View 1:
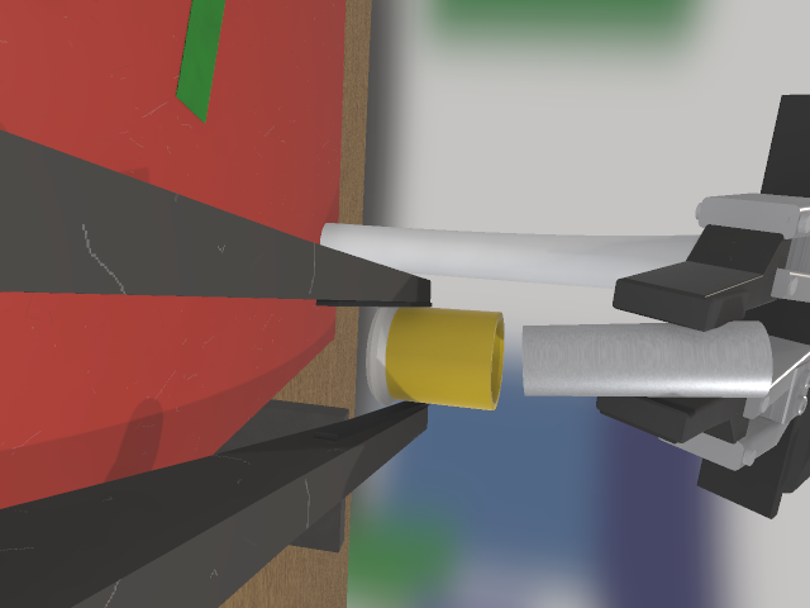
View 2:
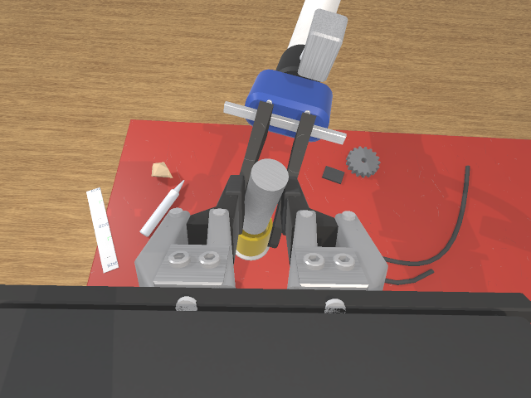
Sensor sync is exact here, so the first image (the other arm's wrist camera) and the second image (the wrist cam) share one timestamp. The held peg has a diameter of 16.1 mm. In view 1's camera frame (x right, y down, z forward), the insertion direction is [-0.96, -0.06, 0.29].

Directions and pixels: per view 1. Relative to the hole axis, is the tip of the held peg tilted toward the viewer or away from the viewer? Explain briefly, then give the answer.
Tip at (524, 360)
30 mm back along its center line: (664, 359)
If it were straight, that would be at (664, 372)
The difference has a component of 0.6 px away from the viewer
At about 0.68 px/mm, that's 0.6 / 0.68 = 0.9 mm
Its back end leans asin(0.9 / 30) = 2° that way, so its tip points toward the viewer
Final answer: toward
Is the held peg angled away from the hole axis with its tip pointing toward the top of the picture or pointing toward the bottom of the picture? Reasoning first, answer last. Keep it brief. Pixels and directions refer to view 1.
Tip at (524, 360)
30 mm back along its center line: (664, 359)
If it were straight, that would be at (664, 372)
The difference has a component of 13.0 px toward the top of the picture
At about 4.62 px/mm, that's 13.0 / 4.62 = 2.8 mm
Its back end leans asin(2.8 / 30) = 5° that way, so its tip points toward the bottom of the picture
Final answer: down
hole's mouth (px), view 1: (497, 361)
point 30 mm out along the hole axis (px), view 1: (636, 373)
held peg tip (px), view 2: (253, 220)
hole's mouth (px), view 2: (253, 222)
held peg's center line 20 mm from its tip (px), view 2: (259, 204)
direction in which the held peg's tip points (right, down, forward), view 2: [-0.18, 0.47, 0.87]
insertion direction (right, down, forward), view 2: [-0.10, 0.52, 0.85]
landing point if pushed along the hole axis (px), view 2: (253, 225)
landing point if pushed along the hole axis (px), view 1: (498, 358)
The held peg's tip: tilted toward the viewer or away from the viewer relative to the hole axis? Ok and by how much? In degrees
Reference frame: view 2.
3 degrees away
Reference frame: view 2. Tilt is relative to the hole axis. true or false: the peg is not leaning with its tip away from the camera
false
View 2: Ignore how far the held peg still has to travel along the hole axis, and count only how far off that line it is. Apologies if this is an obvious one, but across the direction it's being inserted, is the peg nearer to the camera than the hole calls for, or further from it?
nearer
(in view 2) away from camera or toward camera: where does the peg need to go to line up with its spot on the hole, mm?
away from camera, 1.8 mm
